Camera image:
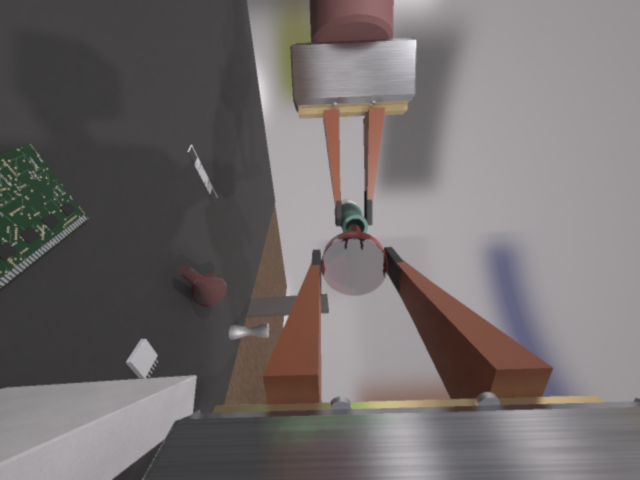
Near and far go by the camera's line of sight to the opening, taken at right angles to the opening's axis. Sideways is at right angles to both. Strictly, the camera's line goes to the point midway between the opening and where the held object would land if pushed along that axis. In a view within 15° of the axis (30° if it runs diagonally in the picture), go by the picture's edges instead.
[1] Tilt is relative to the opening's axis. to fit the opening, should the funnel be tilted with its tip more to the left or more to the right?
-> left
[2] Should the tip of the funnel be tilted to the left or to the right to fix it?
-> The tip should be tilted to the left.
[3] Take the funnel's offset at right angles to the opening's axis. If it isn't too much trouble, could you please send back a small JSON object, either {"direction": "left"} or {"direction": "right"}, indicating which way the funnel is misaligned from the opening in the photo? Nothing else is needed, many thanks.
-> {"direction": "left"}
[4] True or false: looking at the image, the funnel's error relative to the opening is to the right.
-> False
